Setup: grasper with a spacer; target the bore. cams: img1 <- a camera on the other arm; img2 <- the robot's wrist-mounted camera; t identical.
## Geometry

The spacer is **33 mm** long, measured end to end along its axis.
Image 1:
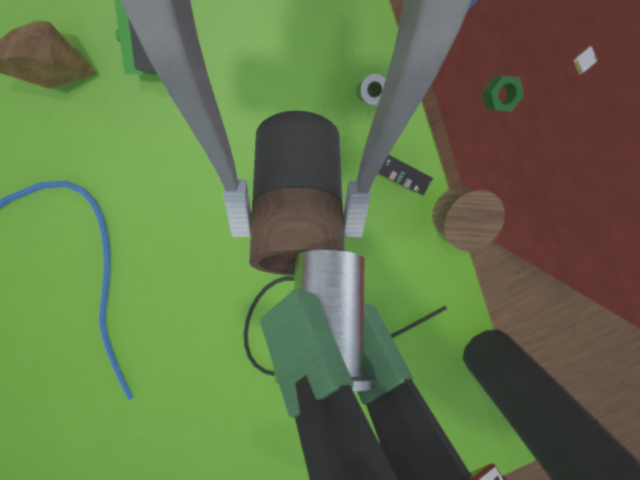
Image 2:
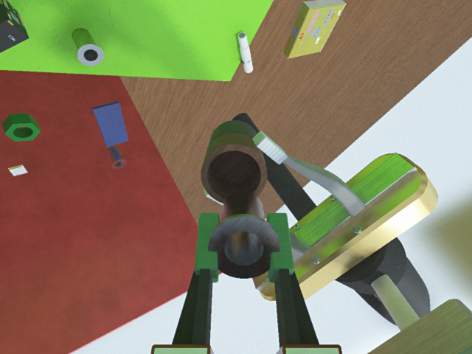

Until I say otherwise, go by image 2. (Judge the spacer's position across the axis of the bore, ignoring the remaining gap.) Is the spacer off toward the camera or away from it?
away
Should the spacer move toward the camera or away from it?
toward
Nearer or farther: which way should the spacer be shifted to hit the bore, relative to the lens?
Nearer
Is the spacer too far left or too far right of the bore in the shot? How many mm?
Right, 3.7 mm
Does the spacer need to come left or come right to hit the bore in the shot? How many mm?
Left, 3.7 mm
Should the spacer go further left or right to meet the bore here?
left
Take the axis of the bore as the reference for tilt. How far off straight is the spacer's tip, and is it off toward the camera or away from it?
6°, away from the camera
